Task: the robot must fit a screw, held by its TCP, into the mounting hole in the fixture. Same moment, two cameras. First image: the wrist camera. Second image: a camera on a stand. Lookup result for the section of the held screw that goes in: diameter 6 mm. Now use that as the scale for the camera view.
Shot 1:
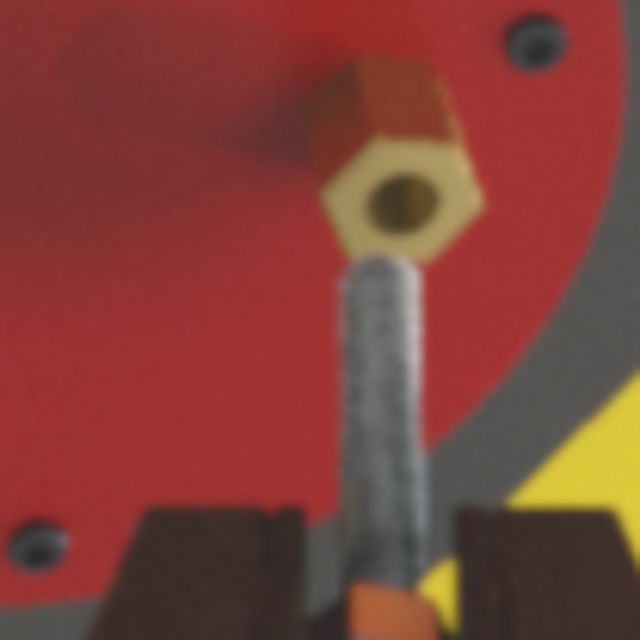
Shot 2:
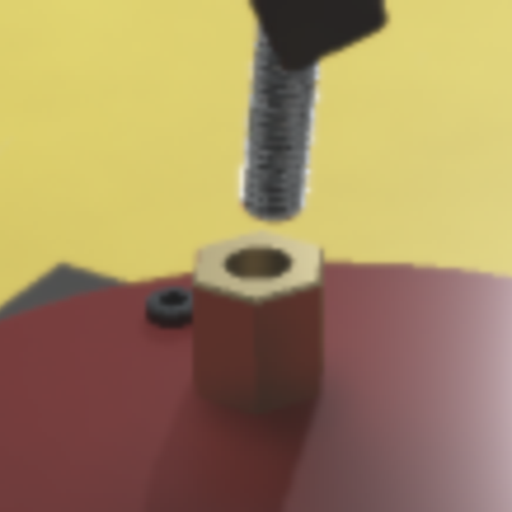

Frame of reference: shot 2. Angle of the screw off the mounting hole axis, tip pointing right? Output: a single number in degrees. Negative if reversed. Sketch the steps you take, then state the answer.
Tip at [272, 204]
10 mm back along its center line: [281, 109]
If it were straight, that would be at [271, 100]
The difference has a component of 9.9 px right
At about 11.43 px/mm, that's 9.9 / 11.43 = 0.9 mm
Its rear end leans asin(0.9 / 10) = 5° that way, so its tip points left
=> -5

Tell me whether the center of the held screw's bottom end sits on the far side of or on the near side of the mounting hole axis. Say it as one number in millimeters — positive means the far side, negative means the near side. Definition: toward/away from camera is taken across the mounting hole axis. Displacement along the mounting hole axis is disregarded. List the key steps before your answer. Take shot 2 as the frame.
Shot 2: tip at [272, 204], mounting hole at [258, 263]
Shot 1: tip at [380, 279], mounting hole at [402, 205]
Let g be the gap along the axis, d the offset away from shot 2's camera, and s the offset to the right in shot 2
s ≈ 1.3 mm
In shot 2 it looks 5.1 mm out along the axis: 0.88 g + 0.47 d = 5.1
In shot 1 it looks -3.2 mm across the axis (right is positive): 0.93 d - 0.37 s = -3.2
Solving: g = 7.4 mm, d = -2.9 mm
=> -2.9

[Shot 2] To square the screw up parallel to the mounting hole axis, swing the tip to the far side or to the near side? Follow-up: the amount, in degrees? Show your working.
Tip at [272, 204]
10 mm back along its center line: [281, 109]
If it were straight, that would be at [271, 100]
The difference has a component of 8.1 px to the near side
At about 5.13 px/mm, that's 8.1 / 5.13 = 1.6 mm
Its rear end leans asin(1.6 / 10) = 9° that way, so its tip points to the far side
=> Near side, 9°
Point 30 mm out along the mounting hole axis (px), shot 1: [479, 484]
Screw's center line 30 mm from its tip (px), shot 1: [380, 606]
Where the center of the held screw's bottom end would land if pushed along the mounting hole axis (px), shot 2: [272, 278]
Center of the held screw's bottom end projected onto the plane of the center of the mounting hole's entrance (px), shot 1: [364, 217]
